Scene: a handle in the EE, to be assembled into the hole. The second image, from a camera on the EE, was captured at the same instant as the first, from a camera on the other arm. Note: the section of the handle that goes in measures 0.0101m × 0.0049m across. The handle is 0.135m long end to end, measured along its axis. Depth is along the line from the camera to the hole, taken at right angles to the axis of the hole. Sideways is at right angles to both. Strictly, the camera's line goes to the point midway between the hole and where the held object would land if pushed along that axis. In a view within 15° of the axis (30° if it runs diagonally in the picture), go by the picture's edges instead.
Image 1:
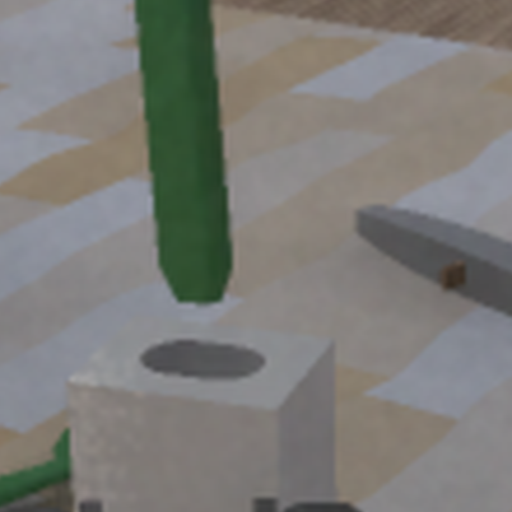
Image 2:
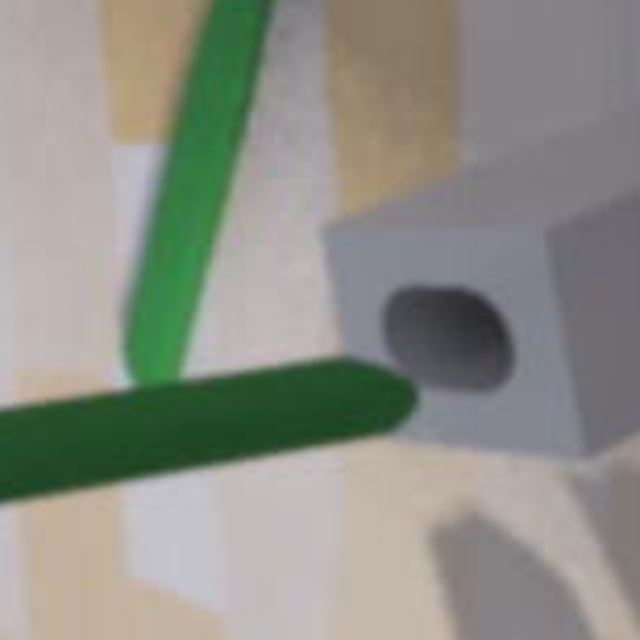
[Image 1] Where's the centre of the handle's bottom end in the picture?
[199, 300]

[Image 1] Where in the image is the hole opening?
[202, 359]

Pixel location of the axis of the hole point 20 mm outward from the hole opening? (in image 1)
[196, 201]

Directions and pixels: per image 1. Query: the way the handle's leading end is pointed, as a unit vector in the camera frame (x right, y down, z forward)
[0.08, 0.97, 0.25]

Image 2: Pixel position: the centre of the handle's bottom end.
[396, 389]

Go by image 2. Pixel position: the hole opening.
[446, 339]

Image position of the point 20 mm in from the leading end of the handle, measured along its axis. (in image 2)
[221, 418]

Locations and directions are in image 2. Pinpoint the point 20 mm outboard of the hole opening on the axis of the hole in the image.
[301, 405]

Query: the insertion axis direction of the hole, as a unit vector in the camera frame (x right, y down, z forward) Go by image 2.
[0.77, -0.19, 0.61]

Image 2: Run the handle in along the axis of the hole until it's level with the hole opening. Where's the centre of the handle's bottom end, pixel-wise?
[456, 361]

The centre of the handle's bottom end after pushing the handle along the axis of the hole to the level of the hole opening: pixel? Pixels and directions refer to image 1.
[201, 367]

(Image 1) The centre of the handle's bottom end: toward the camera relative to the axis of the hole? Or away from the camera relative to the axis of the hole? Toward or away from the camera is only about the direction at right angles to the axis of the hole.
toward

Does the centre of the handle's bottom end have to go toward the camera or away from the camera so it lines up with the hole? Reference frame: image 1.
away

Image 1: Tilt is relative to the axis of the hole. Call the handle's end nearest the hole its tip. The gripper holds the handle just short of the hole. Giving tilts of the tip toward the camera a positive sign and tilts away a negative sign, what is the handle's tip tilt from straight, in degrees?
+11°

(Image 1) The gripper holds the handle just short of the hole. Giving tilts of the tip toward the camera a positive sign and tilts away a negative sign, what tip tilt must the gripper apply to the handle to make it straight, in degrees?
-11°

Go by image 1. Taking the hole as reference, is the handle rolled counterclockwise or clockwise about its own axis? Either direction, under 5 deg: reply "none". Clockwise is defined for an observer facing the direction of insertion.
clockwise

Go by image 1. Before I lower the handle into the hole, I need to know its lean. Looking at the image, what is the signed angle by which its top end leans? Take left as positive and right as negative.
3°

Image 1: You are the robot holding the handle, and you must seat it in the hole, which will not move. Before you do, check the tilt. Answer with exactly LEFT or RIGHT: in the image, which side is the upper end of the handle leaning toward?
LEFT

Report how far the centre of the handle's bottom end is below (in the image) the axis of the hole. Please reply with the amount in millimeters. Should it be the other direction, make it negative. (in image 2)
2.2
